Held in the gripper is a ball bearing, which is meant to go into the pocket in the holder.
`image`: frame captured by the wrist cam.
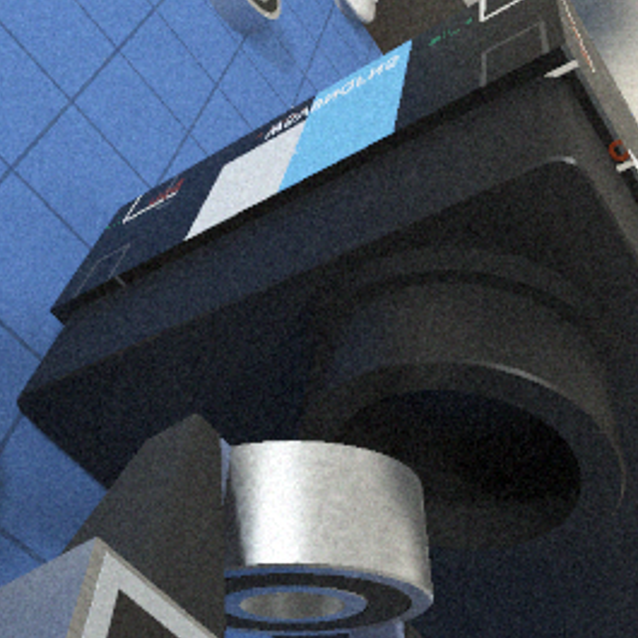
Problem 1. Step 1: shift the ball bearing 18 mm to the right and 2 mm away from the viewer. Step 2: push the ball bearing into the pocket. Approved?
No. Swing the ball bearing's rear end 11 degrees to the left and 15 degrees toward the viewer, pivoting on its leading end. Then make that move, and push it straight in.
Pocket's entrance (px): (451, 476)
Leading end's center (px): (293, 493)
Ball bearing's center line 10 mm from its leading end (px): (292, 587)
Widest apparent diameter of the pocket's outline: 253 px
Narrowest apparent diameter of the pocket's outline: 157 px
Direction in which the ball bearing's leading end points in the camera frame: [0.00, -0.76, 0.65]
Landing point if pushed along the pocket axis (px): (305, 440)
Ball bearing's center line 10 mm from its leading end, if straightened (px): (274, 575)
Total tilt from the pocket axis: 19 degrees
